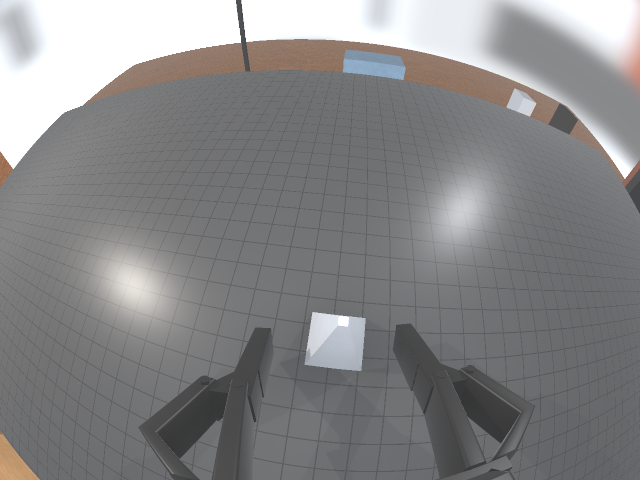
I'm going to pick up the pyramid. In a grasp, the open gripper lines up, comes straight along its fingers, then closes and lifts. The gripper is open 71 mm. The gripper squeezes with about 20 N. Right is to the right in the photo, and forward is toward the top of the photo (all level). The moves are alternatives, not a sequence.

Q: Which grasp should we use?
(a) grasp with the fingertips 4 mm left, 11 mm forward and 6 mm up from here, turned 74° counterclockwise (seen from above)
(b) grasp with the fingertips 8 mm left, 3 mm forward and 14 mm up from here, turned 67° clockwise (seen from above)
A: (a)

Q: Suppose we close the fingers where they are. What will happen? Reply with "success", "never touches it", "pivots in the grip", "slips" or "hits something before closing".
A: success

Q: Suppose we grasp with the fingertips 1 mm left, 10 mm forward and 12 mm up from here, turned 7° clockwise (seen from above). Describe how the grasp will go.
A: It's held firmly, and lifts cleanly.
